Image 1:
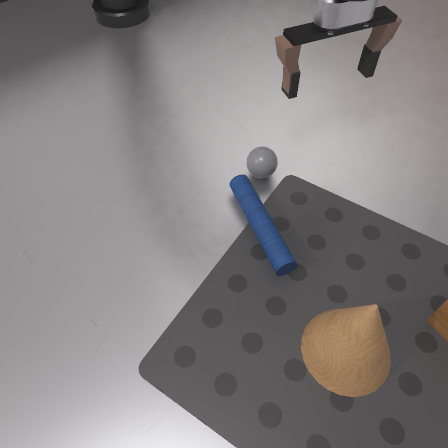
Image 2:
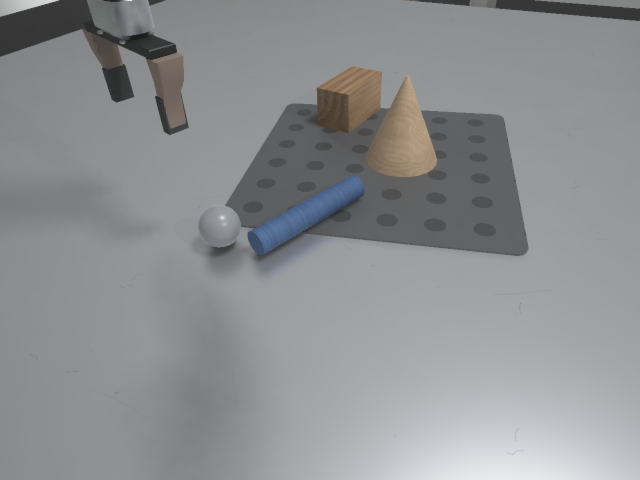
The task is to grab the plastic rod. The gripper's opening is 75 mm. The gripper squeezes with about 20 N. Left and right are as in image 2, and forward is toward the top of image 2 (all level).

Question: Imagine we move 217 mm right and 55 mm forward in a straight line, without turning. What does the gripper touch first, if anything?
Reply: Nothing
